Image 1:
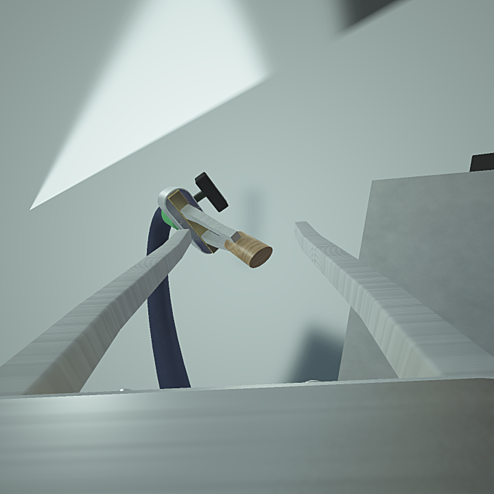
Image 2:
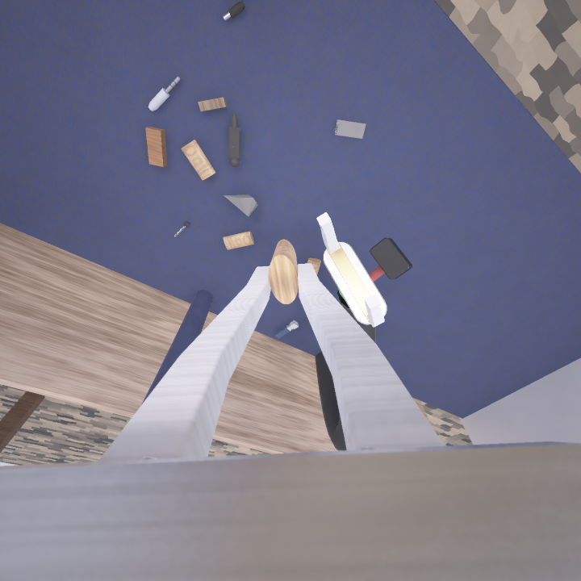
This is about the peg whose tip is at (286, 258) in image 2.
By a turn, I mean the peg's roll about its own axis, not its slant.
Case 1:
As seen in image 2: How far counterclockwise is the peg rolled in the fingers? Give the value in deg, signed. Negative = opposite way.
+4.8

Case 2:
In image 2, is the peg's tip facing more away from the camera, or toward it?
away
